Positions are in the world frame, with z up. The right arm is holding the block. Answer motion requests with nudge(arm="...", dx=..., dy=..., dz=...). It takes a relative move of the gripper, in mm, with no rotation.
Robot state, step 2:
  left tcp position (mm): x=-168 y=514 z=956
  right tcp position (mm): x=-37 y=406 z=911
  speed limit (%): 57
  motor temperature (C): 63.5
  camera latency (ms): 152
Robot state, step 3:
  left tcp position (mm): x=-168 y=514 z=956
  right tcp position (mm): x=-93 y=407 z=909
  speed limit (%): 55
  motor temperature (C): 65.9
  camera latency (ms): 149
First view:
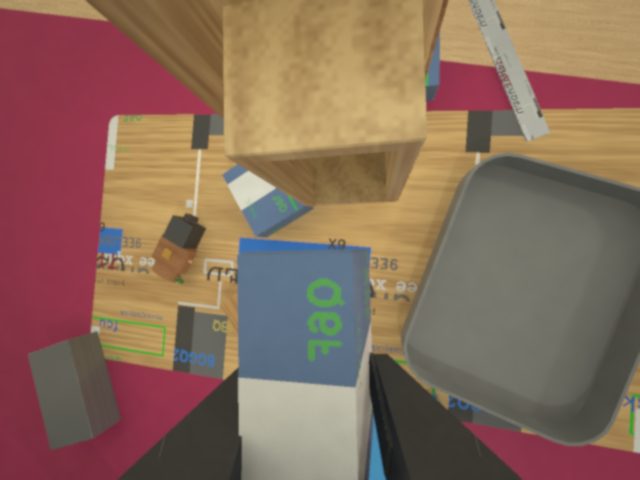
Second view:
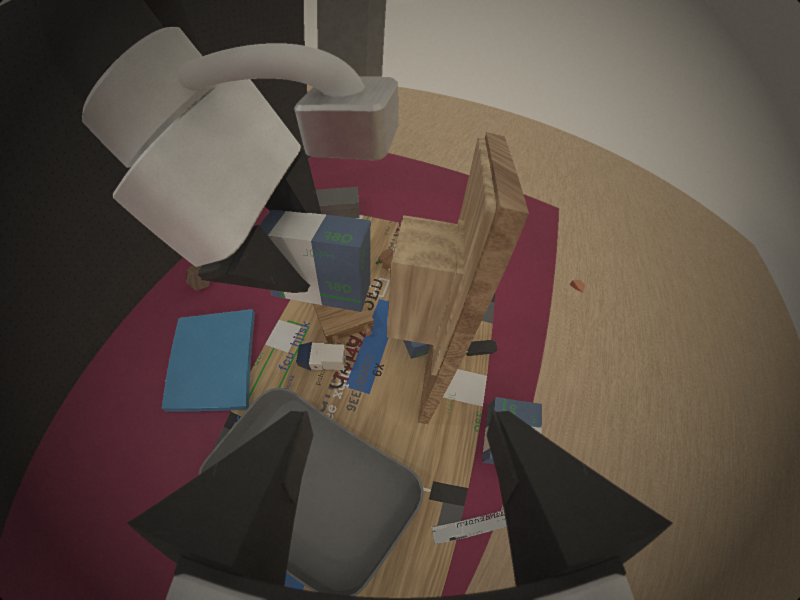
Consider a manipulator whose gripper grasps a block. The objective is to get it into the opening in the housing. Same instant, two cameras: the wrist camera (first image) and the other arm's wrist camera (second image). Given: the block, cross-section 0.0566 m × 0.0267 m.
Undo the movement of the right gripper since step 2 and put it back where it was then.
nudge(arm="right", dx=56, dy=-1, dz=2)
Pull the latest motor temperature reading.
65.9 C
